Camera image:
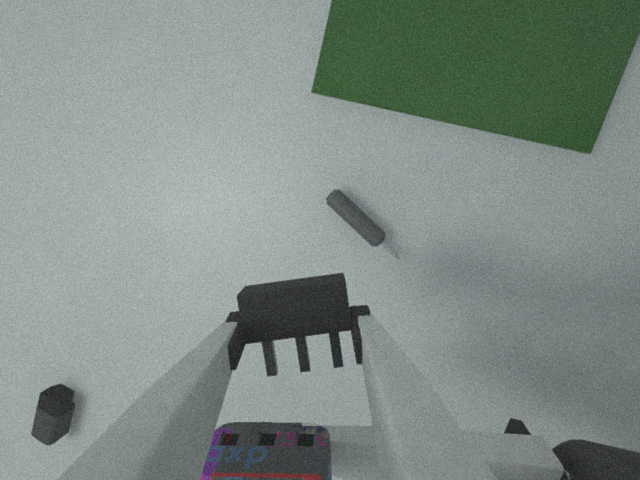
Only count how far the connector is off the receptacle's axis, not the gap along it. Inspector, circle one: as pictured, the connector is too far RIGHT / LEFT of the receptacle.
Right

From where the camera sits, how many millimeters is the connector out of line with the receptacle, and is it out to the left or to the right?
14.4 mm, to the right

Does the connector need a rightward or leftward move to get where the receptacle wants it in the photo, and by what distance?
Leftward, 14.4 mm

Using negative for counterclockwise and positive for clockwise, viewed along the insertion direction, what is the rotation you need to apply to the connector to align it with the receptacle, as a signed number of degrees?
+3.7°

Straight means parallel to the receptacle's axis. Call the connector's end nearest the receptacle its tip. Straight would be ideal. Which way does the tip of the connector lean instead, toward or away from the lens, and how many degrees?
Toward the lens, 7.4°

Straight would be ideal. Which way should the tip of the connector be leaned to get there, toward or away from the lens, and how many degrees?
Away from the lens, 7.4°

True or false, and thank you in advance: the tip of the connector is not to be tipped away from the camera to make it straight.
False

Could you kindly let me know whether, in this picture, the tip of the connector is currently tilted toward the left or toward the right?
The tip is tilted toward the right.

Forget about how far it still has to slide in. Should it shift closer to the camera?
Yes

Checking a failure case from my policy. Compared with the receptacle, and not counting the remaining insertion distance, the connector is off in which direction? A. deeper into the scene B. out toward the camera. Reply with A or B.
A

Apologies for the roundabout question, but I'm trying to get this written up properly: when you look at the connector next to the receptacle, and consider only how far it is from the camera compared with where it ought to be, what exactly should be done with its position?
Move it closer to the camera
